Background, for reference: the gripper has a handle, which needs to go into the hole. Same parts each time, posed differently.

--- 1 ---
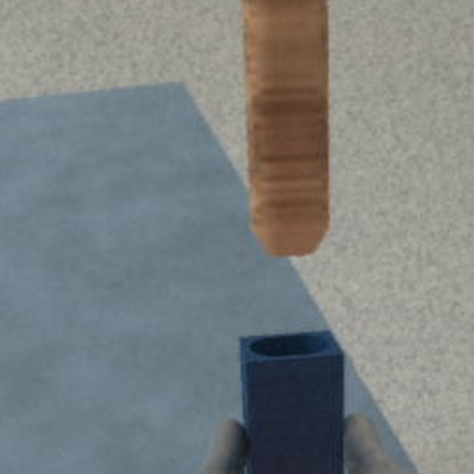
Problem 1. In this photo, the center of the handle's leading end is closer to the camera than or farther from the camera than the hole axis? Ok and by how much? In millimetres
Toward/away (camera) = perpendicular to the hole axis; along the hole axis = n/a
7.0 mm closer
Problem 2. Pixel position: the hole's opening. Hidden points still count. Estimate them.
(289, 345)

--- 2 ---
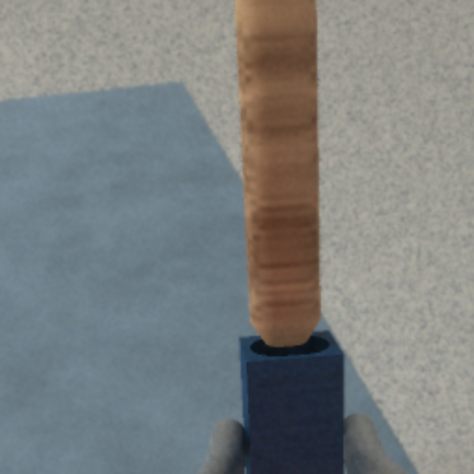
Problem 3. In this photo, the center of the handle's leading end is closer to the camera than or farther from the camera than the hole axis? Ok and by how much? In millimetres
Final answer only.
1.6 mm farther
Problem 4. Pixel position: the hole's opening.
(289, 345)

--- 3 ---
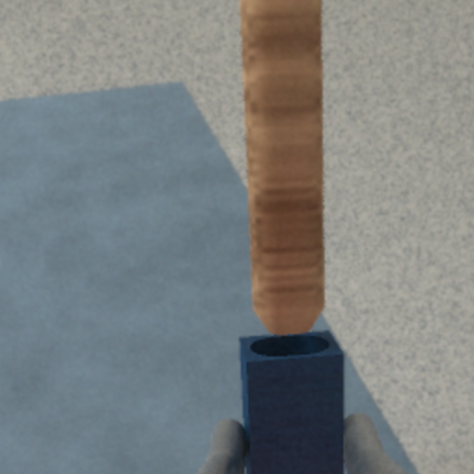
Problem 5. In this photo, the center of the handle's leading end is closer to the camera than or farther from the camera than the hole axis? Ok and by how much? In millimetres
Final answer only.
0.0 mm
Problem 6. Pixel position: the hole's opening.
(289, 345)

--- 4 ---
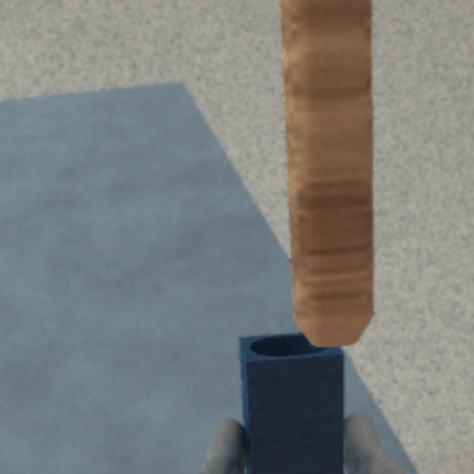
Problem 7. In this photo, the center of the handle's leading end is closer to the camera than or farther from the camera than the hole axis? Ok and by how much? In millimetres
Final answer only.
14.1 mm closer
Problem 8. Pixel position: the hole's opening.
(289, 345)

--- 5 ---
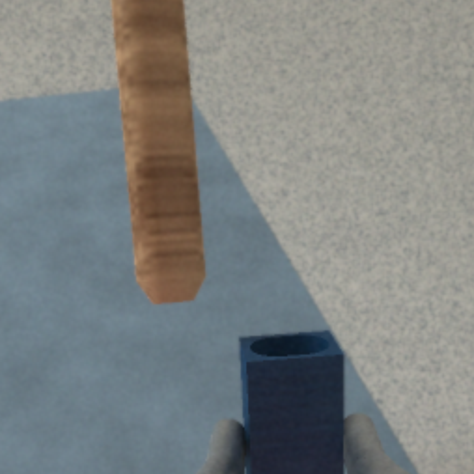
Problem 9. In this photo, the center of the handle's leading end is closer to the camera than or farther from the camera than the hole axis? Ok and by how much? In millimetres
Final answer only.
5.4 mm farther
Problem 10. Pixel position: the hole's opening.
(289, 345)

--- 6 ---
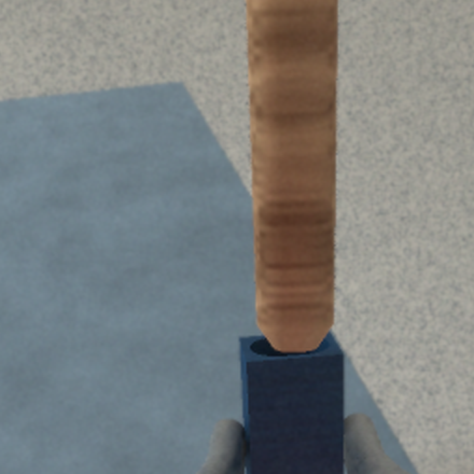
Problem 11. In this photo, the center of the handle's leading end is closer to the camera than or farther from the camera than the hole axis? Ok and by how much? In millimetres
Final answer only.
8.9 mm closer
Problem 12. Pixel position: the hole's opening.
(289, 345)

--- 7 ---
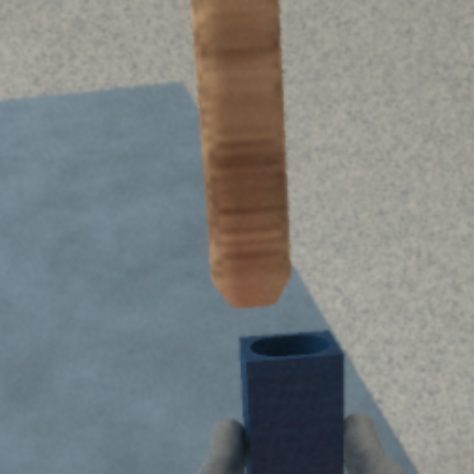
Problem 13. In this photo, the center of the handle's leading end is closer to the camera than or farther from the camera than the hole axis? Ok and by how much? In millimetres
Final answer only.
10.9 mm closer
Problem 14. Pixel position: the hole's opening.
(289, 345)

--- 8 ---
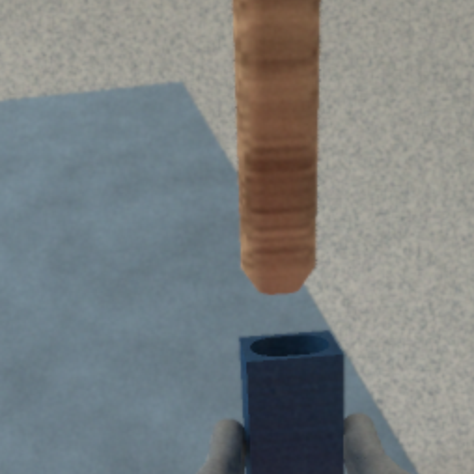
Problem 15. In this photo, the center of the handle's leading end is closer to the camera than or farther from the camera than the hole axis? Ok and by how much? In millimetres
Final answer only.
1.6 mm closer
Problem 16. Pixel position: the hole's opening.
(289, 345)
